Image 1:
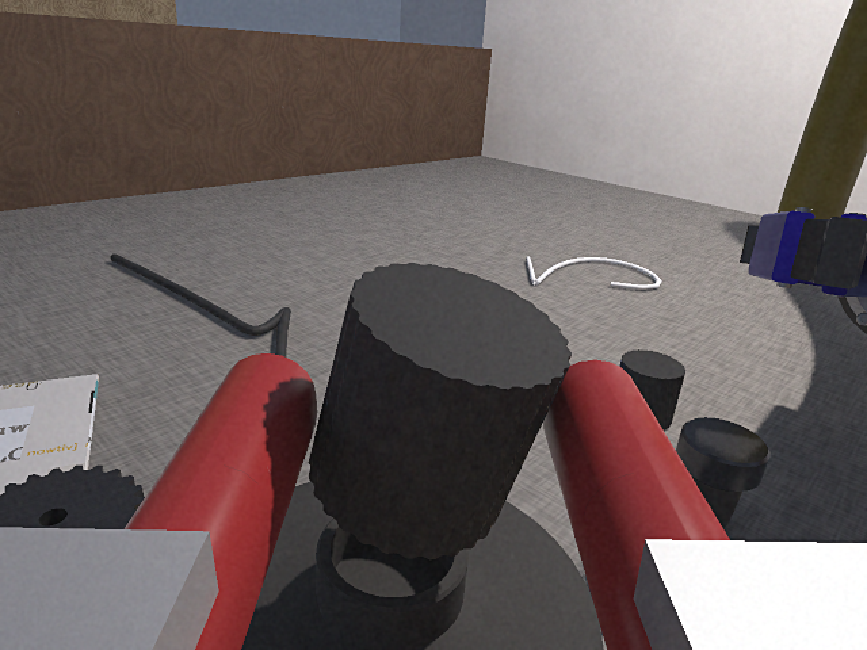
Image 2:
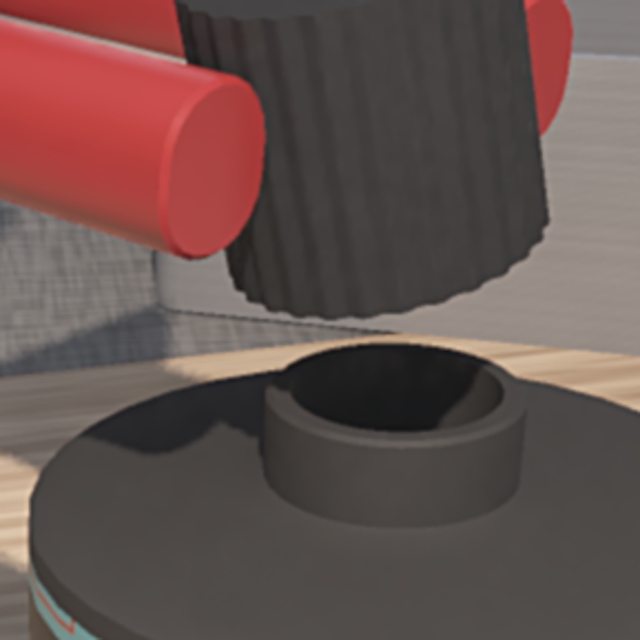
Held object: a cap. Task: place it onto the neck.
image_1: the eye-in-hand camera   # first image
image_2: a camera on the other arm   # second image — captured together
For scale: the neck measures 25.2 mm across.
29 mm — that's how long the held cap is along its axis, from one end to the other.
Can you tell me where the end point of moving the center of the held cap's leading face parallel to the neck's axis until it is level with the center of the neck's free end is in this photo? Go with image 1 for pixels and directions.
(401, 552)
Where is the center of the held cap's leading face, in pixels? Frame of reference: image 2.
(385, 241)
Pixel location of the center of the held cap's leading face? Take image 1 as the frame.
(406, 477)
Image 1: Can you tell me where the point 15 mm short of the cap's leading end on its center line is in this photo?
(433, 401)
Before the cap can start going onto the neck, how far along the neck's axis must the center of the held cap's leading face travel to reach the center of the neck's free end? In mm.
15.4 mm
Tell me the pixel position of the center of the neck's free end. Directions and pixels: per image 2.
(395, 389)
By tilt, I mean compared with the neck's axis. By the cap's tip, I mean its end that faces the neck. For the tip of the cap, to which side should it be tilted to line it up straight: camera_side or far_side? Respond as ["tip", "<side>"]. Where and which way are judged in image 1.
["tip", "camera_side"]
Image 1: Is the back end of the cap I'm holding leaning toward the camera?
Yes.
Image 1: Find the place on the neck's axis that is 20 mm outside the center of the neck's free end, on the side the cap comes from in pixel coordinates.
(399, 446)
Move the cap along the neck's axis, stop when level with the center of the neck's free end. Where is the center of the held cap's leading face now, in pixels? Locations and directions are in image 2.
(376, 389)
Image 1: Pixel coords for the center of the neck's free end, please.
(393, 546)
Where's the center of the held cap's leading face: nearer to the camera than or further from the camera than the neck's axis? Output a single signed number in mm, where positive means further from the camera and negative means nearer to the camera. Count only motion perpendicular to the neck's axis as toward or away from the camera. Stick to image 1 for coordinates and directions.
-1.3
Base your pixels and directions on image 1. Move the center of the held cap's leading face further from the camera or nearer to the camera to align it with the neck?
further
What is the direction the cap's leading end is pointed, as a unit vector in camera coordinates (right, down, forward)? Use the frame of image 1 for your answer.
[-0.28, 0.84, 0.47]
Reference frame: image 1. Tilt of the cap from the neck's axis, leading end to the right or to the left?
left
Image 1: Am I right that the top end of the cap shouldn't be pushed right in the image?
Yes
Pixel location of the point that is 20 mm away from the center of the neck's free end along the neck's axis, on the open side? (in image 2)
(408, 193)
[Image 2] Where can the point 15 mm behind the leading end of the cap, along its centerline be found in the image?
(362, 95)
